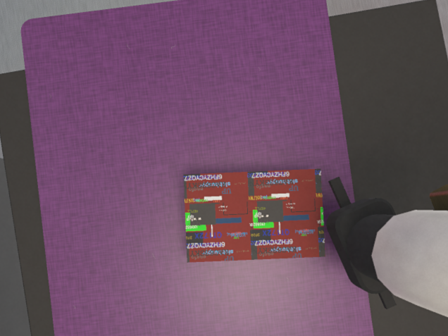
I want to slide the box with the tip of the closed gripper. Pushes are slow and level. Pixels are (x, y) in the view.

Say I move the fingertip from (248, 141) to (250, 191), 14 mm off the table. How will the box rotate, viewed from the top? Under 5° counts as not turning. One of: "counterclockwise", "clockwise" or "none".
none

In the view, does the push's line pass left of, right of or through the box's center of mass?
Through it

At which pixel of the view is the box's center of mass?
(252, 215)
